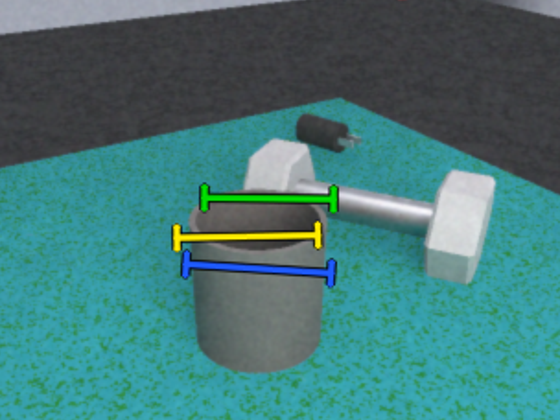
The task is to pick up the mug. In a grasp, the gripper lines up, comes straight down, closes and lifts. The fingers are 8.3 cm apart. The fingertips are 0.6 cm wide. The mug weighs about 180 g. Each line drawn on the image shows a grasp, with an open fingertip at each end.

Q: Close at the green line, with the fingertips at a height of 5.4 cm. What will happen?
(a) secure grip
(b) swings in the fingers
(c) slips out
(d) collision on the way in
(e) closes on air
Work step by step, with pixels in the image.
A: Open fingertips: [204, 197] and [333, 199]
Way in: clear.
Between the pads: nothing. They close 0.5 cm to the side of it.
Answer: e
